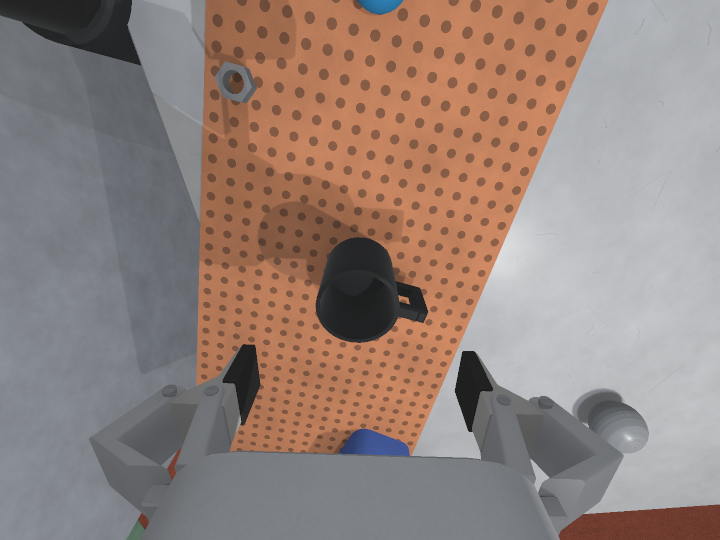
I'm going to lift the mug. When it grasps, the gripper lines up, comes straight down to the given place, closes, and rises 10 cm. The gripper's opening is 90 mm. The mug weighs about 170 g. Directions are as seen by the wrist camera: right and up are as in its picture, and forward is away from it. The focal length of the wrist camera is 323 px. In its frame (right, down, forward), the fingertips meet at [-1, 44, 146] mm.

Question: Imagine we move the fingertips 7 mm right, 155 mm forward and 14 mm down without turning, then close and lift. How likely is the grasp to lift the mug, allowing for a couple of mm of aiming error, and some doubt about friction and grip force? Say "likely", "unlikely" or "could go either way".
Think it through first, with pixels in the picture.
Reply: Open fingertips: [318, 331] and [415, 333]
Their height above the table: 57 mm
Way in: clear.
The fingers overlap it by 23 mm from their tips.
They meet a corner or a slope.
That's too steep for friction to hold.
Answer: unlikely
